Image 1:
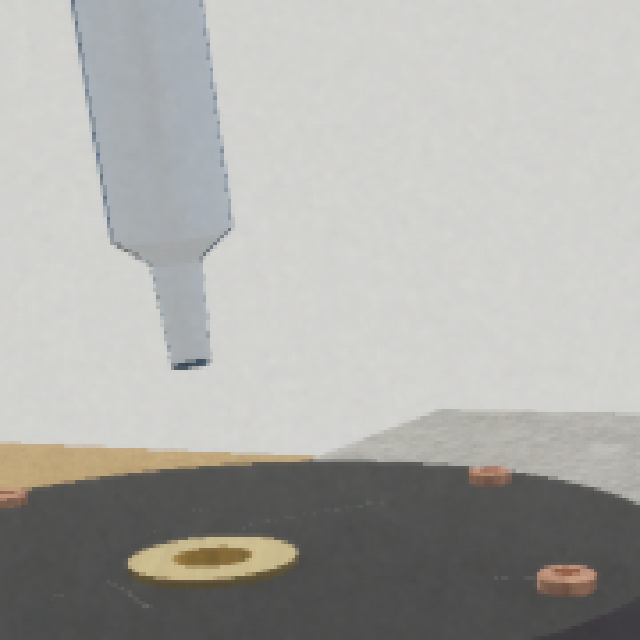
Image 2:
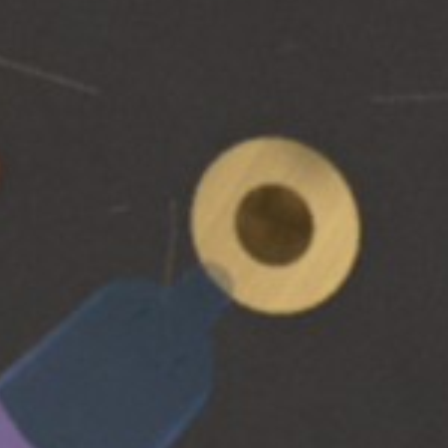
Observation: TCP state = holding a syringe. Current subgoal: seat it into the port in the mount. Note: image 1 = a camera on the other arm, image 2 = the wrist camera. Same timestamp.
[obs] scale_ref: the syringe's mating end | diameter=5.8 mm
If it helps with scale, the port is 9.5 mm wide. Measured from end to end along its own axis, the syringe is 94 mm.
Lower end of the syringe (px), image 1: [191, 364]
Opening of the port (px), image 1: [212, 556]
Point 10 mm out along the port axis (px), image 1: [207, 471]
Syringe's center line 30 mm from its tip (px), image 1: [150, 88]
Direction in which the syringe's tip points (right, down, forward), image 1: [0.11, 0.94, 0.31]
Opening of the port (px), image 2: [274, 225]
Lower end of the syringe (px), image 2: [212, 284]
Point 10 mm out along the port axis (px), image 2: [249, 257]
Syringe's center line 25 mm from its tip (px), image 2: [86, 412]
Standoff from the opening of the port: 22.2 mm
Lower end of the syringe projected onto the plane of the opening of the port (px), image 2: [272, 210]
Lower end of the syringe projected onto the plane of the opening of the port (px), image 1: [204, 554]
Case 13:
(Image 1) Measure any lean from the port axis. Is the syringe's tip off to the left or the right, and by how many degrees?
The right, 5°
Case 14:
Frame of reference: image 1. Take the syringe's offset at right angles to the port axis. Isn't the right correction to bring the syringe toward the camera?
Yes
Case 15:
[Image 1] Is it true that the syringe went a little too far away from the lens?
Yes
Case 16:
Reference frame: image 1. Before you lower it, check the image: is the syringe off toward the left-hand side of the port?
Yes
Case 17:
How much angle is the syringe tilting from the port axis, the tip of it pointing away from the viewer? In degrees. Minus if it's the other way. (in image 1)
6
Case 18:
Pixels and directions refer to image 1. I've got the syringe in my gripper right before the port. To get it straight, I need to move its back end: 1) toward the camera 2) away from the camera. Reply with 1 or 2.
2
